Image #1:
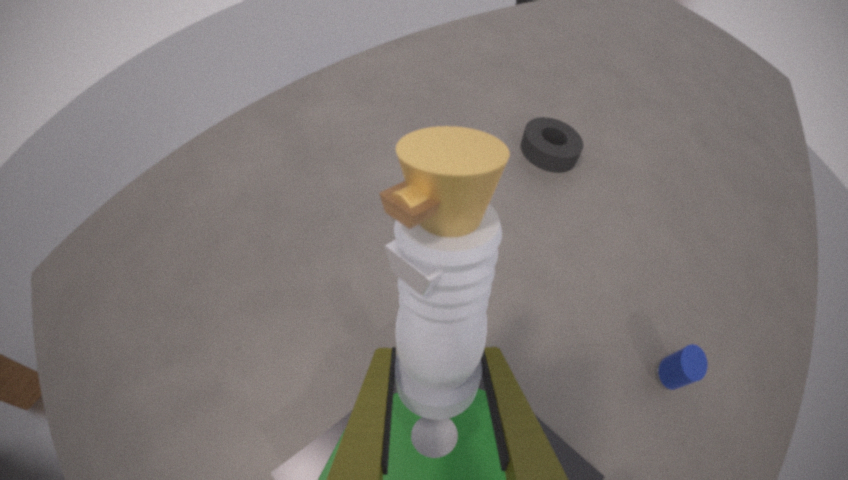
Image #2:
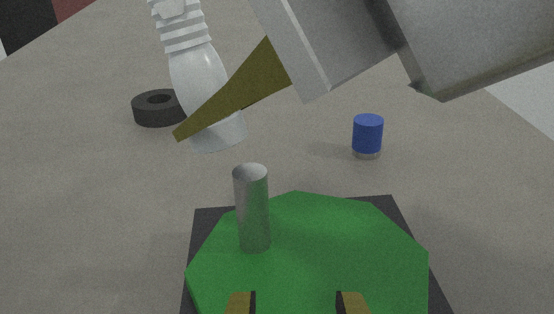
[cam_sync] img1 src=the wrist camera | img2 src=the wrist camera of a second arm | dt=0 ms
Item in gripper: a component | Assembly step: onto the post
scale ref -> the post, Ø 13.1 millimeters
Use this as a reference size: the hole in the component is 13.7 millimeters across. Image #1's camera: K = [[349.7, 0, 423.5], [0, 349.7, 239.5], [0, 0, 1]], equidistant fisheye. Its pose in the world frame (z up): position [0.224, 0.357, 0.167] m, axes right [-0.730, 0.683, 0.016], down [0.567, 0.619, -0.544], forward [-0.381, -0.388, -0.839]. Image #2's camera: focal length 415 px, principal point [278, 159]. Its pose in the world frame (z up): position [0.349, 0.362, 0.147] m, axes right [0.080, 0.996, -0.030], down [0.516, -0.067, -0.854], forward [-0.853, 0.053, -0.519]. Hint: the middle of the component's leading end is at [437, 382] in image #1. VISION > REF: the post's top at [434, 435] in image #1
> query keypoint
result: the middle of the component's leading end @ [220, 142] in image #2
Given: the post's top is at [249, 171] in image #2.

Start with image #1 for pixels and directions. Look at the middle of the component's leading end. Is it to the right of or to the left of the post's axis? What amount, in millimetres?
0 mm
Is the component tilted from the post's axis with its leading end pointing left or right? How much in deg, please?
right, 0.6°
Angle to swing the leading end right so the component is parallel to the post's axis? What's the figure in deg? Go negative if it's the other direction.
-0.6
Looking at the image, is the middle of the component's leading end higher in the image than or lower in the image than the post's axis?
higher
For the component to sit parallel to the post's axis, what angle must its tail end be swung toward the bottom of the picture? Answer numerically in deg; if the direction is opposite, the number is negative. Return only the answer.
+16.5
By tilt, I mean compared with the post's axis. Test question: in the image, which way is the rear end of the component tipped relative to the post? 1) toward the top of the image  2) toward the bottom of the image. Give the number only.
1
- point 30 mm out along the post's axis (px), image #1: [441, 433]
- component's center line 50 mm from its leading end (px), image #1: [447, 244]
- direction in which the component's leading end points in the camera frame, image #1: [0.00, 0.76, 0.65]
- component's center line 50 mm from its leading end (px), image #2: [175, 6]
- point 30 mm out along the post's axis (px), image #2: [243, 96]
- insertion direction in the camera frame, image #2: [0.03, 0.85, 0.52]
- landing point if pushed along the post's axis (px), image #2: [222, 159]
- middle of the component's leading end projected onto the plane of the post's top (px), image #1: [435, 387]
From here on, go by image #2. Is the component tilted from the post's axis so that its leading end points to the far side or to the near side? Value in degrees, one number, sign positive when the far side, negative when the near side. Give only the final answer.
-11.8
